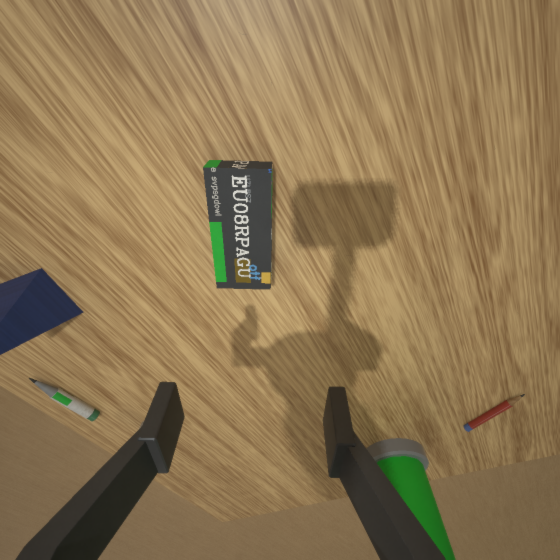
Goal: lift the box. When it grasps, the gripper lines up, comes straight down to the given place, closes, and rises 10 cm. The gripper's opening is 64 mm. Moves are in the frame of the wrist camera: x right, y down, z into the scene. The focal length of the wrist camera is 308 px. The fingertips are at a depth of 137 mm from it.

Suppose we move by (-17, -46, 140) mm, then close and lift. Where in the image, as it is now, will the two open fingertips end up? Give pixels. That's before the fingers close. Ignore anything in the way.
(211, 287) and (283, 289)

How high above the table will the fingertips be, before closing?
10 mm

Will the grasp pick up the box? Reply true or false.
true
